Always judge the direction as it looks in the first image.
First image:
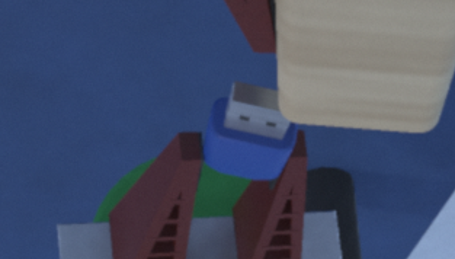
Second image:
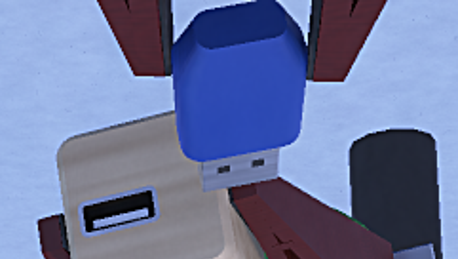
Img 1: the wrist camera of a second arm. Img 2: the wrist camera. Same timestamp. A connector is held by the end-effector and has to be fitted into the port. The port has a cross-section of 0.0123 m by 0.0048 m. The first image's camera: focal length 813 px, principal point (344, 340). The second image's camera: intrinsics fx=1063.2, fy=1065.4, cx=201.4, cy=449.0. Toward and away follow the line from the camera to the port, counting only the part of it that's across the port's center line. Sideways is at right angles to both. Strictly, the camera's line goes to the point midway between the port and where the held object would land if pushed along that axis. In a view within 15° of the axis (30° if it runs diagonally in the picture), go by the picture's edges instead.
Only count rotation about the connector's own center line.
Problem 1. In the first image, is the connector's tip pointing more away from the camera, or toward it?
toward

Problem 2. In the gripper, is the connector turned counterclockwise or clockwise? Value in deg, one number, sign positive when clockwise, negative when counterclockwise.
14

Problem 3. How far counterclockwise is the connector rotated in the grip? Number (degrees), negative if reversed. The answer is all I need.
-14
